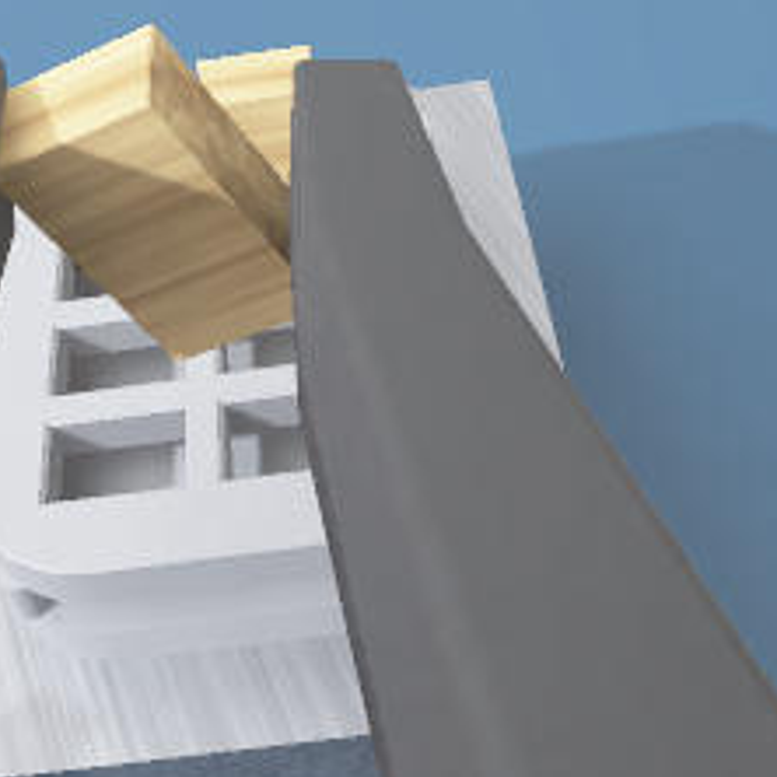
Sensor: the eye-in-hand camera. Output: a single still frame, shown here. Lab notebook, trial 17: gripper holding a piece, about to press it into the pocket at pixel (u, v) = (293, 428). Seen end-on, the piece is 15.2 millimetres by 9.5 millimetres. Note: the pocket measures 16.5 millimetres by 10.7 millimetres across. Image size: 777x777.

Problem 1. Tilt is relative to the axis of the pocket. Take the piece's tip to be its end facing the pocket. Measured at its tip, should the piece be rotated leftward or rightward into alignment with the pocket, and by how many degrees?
Leftward, 21°
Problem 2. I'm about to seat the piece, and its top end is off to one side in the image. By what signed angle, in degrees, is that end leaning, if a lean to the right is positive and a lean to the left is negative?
-21°
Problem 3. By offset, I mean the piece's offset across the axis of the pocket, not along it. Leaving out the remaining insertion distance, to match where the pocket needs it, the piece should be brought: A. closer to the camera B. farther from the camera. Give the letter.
B
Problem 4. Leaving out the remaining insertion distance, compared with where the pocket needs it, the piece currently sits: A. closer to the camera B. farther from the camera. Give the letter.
A
